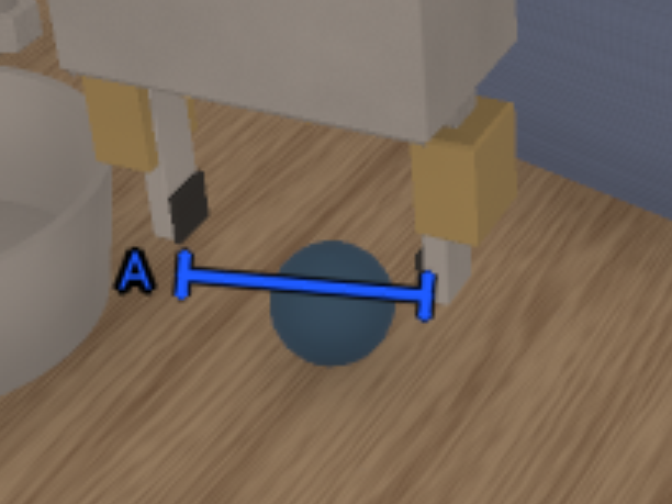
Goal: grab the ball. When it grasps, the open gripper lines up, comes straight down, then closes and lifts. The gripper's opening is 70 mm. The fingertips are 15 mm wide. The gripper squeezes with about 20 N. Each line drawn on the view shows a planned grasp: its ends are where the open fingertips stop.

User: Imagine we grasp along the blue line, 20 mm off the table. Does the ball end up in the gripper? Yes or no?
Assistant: Yes
